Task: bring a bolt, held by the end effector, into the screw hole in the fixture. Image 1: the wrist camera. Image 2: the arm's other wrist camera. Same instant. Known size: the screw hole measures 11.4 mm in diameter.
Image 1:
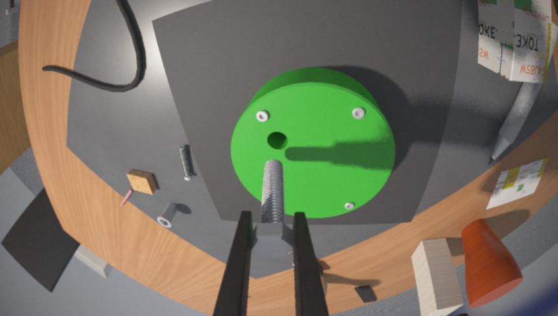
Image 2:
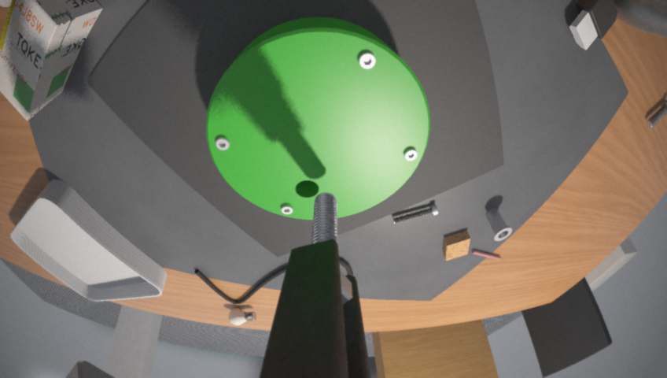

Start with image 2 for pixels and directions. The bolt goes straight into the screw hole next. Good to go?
No. Swing the bolt's tail end 4° right and 7° away from the camera, pivoting on its tip. Shift the bolt 0.0082 m left and 0.0030 m away from the camera. Then guide it straight in.
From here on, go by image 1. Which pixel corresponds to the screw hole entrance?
(277, 140)
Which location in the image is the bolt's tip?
(273, 166)
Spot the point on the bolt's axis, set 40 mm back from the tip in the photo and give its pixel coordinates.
(272, 229)
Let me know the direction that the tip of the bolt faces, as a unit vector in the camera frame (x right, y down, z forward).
[0.01, -0.59, 0.80]
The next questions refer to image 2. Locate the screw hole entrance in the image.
(307, 189)
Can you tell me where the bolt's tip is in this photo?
(325, 200)
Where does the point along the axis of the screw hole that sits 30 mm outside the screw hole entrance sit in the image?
(307, 241)
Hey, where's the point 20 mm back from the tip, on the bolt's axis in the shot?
(324, 233)
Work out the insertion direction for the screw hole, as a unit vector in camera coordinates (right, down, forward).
[-0.06, -0.69, 0.72]
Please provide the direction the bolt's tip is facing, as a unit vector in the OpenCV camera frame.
[0.01, -0.59, 0.80]
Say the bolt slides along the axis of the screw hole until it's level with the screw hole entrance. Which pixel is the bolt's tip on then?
(324, 183)
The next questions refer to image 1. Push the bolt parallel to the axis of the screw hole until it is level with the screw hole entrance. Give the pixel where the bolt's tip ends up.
(277, 153)
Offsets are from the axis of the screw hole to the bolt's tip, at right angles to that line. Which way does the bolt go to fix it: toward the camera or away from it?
Toward the camera, 8.6 mm.
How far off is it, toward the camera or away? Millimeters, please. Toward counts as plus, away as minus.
-8.6 mm
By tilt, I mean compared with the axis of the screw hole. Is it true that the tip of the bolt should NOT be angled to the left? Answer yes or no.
yes
